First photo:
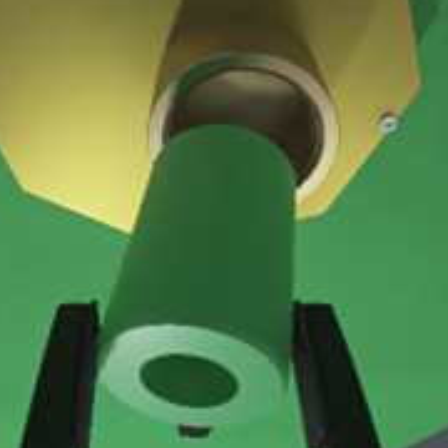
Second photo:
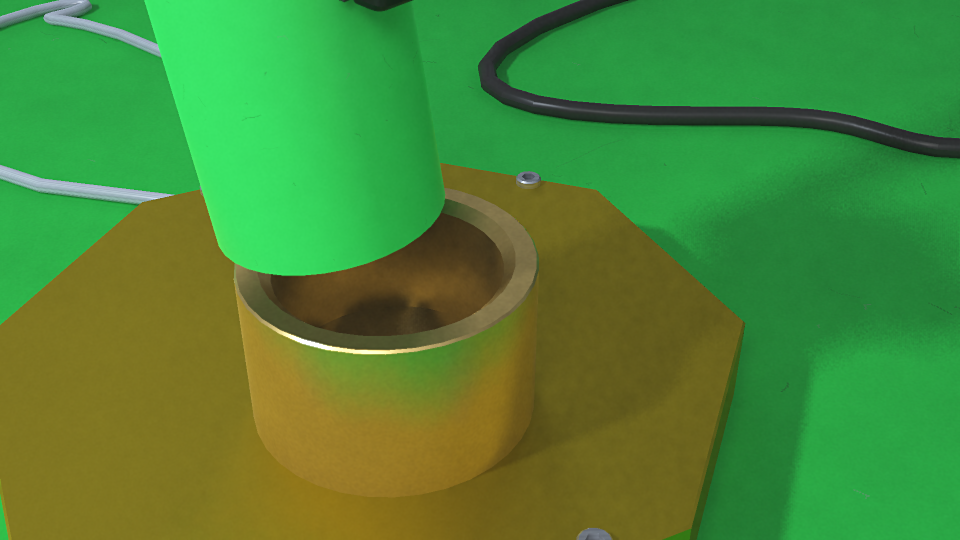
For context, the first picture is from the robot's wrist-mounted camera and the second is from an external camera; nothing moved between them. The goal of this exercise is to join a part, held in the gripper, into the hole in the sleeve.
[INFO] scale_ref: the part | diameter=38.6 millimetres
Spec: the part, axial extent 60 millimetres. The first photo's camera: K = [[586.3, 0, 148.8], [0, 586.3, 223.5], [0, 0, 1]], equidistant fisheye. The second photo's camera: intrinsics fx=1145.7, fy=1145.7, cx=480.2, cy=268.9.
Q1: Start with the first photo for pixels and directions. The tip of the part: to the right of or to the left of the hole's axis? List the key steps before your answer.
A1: Tip at (223, 186), hole at (244, 142)
Gap along the axis ≈ 10.9 mm
Pushed straight in, it lands at (222, 163)
Its miss has a component of 22.9 px left
Scale that way ≈ 3.64 px/mm
Offset = 22.9 / 3.64 = 6.3 mm
=> Left

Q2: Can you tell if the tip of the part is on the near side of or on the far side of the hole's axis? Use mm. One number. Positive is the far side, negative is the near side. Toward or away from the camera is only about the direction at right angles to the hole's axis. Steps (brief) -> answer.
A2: The first photo: tip at (223, 186), hole at (244, 142)
The second photo: tip at (331, 210), hole at (387, 257)
Let g be the gap along the axis, d the offset away from the first photo's camera, and s the offset to the right in the first photo
s ≈ -6.3 mm
In the first photo it looks 11.0 mm out along the axis: 0.52 g + 0.85 d + 0.03 s = 11.0
In the second photo it looks 8.3 mm out along the axis: 0.83 g - 0.44 d - 0.34 s = 8.3
Solving: g = 10.9 mm, d = 6.5 mm
=> 6.5

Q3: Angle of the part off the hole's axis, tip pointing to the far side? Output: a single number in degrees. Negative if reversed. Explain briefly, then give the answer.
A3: If it were straight, the part would be seen about 35° from end-on
It's seen about 39° from end-on
Its rear end leans 39 - 35 = 4° to the far side, so its tip points to the near side
=> -4

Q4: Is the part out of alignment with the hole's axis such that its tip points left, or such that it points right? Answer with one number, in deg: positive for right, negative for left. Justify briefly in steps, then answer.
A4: Tip at (223, 186)
50 mm back along its center line: (196, 341)
If it were straight, that would be at (226, 333)
The difference has a component of 30.6 px left
At about 4.98 px/mm, that's 30.6 / 4.98 = 6.1 mm
Its rear end leans asin(6.1 / 50) = 7° that way, so its tip points right
=> 7

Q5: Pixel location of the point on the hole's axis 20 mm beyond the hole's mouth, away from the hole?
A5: (248, 184)

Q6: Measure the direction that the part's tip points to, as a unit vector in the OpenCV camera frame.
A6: [0.20, -0.67, 0.71]

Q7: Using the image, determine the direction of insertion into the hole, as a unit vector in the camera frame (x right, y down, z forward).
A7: [0.08, -0.63, 0.77]

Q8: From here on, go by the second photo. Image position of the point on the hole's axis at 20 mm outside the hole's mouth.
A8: (382, 156)

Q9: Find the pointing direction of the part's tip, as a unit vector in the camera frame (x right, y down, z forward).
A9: [0.13, 0.83, 0.54]

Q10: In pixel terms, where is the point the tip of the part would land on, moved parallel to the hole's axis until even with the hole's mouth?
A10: (335, 264)

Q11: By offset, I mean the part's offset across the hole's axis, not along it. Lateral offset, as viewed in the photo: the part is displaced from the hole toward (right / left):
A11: Left

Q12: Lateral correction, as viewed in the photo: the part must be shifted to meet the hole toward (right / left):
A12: Right
